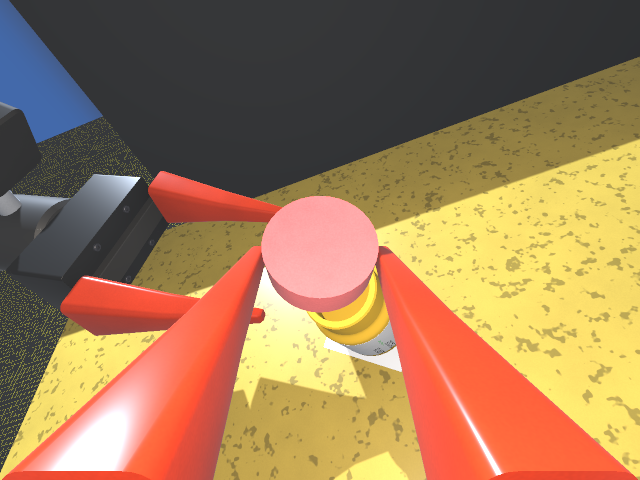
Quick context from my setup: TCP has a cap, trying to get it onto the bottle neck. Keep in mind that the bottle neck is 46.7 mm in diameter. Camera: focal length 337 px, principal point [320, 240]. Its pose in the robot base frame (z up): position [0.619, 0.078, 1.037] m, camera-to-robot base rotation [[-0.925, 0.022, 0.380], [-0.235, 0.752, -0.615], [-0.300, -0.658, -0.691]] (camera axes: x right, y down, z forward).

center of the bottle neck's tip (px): [337, 288]
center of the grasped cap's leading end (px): [320, 261]
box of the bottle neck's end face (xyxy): [303, 254, 374, 327]
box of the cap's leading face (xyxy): [267, 217, 372, 312]
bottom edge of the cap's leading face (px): [320, 312]
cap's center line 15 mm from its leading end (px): [320, 246]
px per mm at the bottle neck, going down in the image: 1.6
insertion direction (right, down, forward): [0.40, 0.43, 0.81]
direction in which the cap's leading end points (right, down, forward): [0.00, 0.50, 0.87]
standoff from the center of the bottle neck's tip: 41 mm
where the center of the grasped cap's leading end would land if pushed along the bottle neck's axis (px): [348, 287]

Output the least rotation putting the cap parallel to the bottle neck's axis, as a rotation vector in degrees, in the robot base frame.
[-6, 22, -6]

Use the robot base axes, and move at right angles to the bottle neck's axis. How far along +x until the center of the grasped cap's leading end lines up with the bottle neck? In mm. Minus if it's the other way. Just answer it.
+6

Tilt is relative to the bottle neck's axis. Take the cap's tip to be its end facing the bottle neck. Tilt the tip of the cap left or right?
Right

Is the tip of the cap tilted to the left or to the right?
The tip is tilted to the left.

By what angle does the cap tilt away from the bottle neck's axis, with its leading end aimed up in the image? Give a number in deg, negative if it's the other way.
-2
